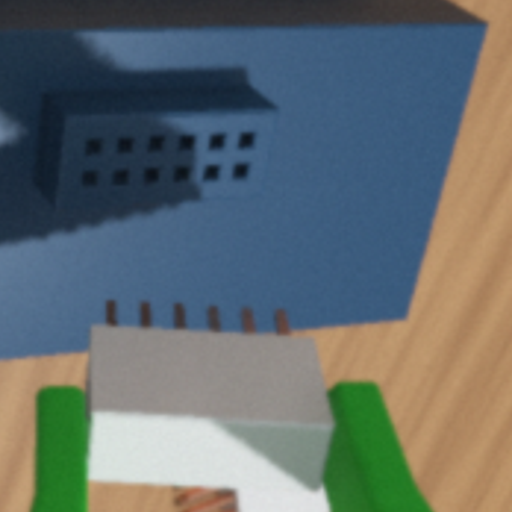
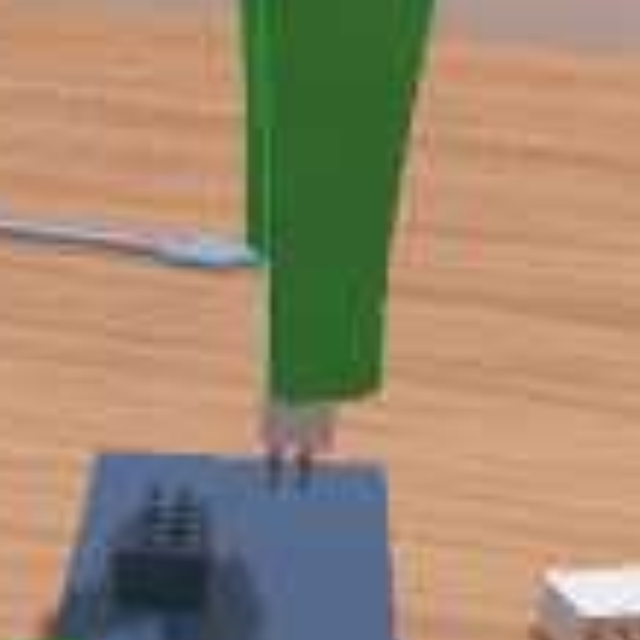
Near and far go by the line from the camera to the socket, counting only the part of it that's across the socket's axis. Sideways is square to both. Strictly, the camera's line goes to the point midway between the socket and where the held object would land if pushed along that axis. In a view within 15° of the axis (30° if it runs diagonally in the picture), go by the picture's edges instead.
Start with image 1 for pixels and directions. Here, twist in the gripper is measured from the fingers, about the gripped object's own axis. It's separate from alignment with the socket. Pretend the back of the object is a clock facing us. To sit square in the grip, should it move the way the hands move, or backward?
It should move backward, 4.5°.
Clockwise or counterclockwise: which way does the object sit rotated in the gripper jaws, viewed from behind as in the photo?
Clockwise
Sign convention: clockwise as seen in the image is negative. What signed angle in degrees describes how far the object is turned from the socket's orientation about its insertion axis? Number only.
3.4
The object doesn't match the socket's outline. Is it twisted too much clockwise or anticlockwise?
anticlockwise
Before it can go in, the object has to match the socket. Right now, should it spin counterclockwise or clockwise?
clockwise
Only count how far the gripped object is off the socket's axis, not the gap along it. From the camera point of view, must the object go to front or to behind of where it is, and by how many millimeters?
To front, 9.5 mm
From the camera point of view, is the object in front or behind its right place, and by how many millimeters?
Behind, 9.5 mm
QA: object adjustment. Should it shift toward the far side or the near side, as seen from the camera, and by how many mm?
Near side, 9.5 mm
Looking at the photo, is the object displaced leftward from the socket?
Yes
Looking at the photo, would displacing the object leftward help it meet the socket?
No
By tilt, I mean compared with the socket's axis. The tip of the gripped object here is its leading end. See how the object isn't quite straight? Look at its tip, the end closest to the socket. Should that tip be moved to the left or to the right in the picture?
Left
